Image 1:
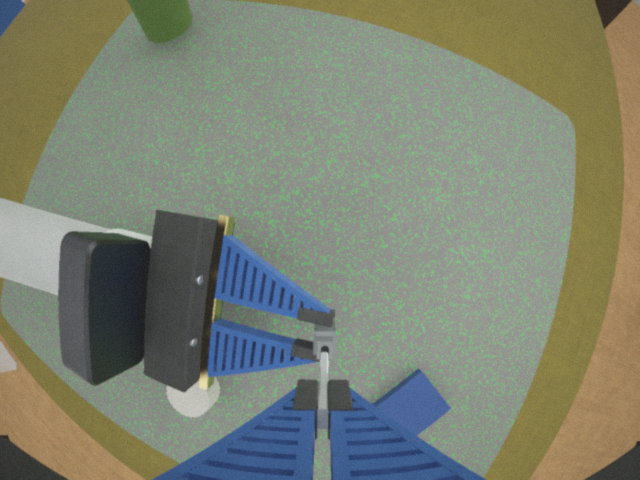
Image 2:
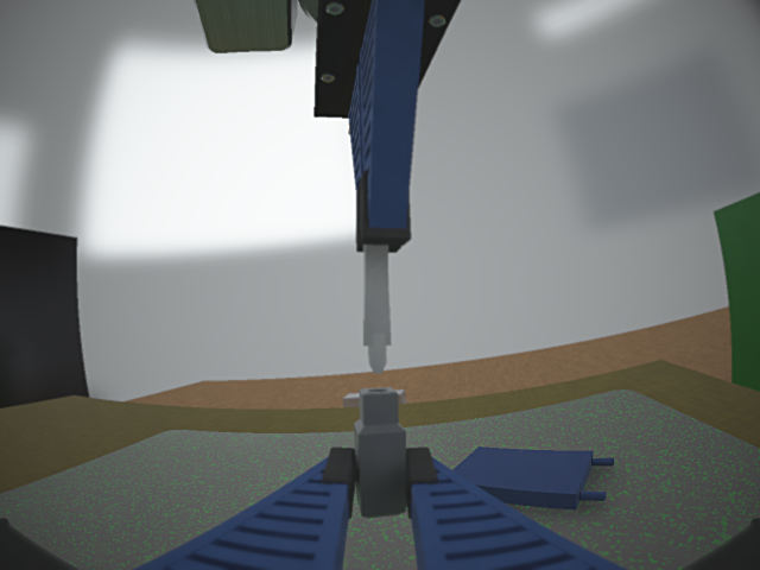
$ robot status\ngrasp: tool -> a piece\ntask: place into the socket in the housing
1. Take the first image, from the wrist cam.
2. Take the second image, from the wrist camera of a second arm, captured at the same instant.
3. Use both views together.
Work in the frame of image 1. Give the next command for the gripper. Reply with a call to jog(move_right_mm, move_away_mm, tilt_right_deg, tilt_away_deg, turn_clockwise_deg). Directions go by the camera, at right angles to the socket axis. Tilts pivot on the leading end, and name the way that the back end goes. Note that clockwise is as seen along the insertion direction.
jog(0.1, 0.0, 1, 0, 0)

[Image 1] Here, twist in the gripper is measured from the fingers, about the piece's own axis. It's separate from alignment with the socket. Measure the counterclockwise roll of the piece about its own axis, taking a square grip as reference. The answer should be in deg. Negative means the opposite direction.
0
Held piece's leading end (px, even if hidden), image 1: x=324, y=354
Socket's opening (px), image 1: x=324, y=350
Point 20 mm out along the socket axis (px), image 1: x=324, y=369
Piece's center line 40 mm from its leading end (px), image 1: x=323, y=402
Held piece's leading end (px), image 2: x=377, y=372
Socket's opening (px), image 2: x=378, y=390
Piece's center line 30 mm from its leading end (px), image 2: x=375, y=254
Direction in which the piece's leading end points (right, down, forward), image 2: [0.02, 0.99, -0.10]
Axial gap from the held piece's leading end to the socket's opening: 5 mm
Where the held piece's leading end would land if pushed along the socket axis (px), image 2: x=378, y=390
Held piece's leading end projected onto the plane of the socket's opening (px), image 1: x=324, y=351
